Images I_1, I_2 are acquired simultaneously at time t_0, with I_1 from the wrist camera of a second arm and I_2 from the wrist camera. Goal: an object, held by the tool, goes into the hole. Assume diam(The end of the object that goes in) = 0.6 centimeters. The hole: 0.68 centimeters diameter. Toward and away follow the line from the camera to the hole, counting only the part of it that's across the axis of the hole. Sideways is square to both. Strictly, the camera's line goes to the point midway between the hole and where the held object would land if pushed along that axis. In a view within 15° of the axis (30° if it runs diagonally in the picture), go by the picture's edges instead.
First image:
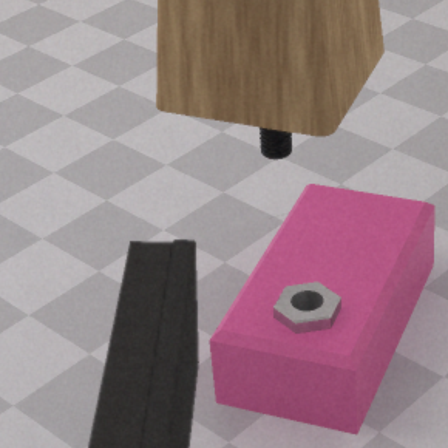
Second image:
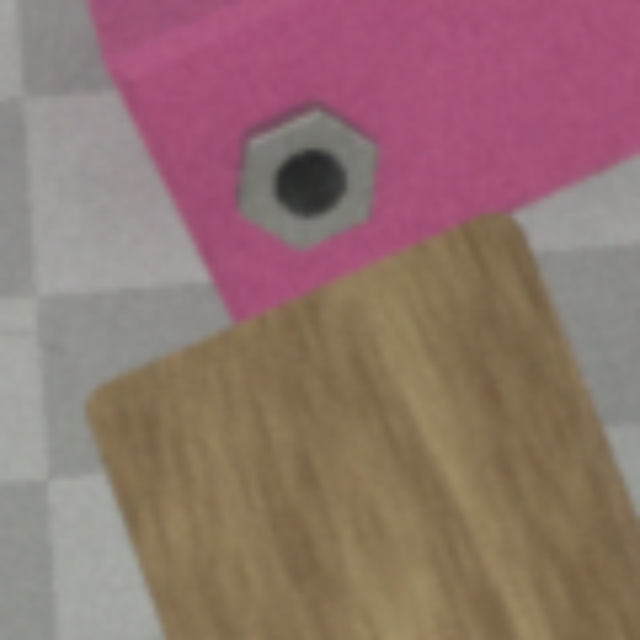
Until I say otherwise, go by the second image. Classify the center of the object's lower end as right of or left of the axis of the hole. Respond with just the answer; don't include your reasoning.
left
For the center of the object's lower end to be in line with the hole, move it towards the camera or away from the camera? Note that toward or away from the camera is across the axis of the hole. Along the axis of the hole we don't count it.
away
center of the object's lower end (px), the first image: (276, 151)
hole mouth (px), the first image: (307, 300)
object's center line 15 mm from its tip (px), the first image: (273, 81)
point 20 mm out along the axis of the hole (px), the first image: (303, 220)
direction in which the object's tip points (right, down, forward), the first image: [0.06, 0.80, 0.60]
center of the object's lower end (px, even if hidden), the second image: (338, 369)
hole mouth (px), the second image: (310, 183)
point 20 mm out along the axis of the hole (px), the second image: (351, 285)
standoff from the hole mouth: 37 mm
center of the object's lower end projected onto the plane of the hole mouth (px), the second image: (263, 167)
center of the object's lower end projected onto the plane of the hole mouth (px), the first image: (286, 307)
